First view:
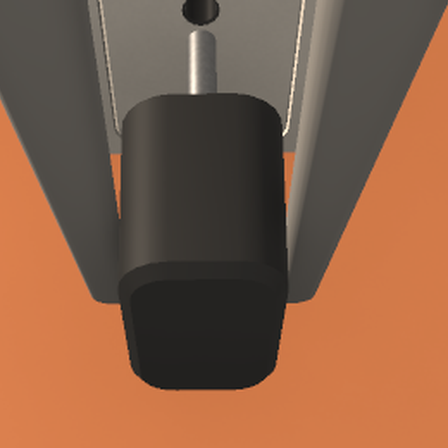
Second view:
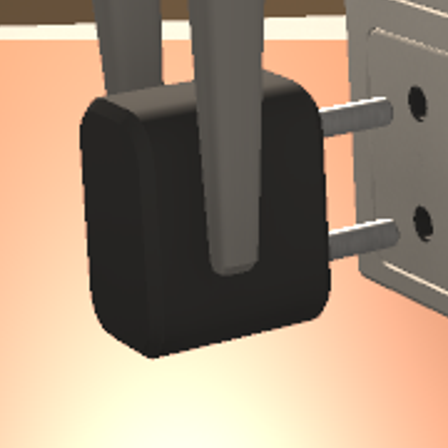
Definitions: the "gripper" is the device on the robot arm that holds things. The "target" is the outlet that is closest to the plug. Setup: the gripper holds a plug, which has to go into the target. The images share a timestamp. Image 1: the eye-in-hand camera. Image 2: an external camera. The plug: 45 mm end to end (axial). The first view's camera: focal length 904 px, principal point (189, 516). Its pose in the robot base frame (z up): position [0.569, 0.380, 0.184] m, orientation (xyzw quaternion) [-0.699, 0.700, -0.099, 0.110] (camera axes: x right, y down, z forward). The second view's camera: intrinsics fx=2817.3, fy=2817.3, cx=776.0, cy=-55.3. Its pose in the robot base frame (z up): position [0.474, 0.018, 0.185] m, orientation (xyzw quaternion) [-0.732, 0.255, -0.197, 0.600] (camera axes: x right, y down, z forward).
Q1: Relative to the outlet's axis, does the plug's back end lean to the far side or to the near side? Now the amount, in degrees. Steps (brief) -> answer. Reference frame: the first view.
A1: If it were straight, the plug would be seen about 48° from end-on
It's seen about 48° from end-on
Its back end leans 48 - 48 = 0°
Answer: 0°

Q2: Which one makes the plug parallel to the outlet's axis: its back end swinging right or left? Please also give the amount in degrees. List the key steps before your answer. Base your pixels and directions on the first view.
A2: Tip at (201, 86)
30 mm back along its center line: (202, 251)
If it were straight, that would be at (202, 251)
The difference has a component of 0.5 px right
At about 6.71 px/mm, that's 0.5 / 6.71 = 0.1 mm
Its back end leans asin(0.1 / 30) = 0° that way
Answer: 0°
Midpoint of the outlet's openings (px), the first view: (201, 59)
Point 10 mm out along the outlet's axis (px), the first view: (201, 110)
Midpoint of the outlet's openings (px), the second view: (420, 164)
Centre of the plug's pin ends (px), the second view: (390, 171)
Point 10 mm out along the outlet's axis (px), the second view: (362, 176)
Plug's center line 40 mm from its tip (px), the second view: (146, 223)
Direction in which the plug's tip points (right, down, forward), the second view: [0.79, -0.14, 0.60]
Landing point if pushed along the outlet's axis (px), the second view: (420, 165)
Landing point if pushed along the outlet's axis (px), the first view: (201, 60)
